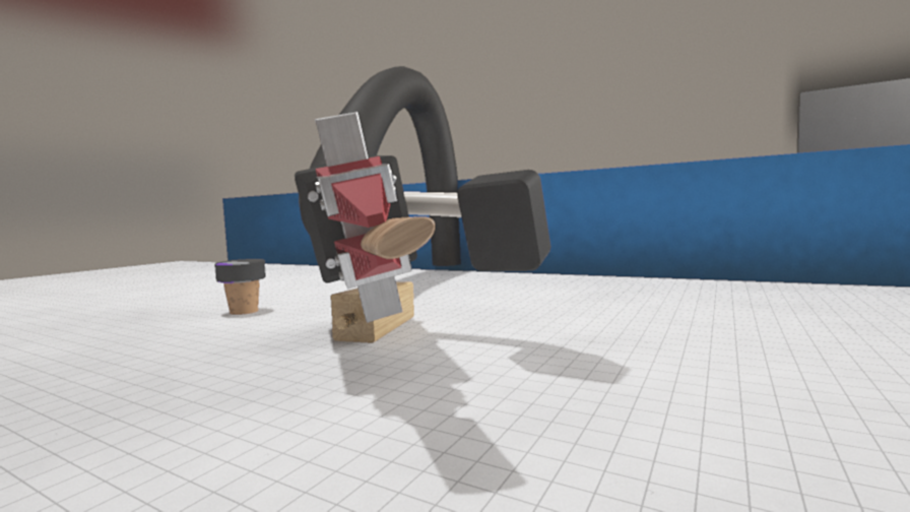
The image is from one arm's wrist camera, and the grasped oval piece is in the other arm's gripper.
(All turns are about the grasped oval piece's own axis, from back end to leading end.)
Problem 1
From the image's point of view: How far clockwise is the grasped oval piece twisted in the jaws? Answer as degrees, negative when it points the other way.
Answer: -14.6
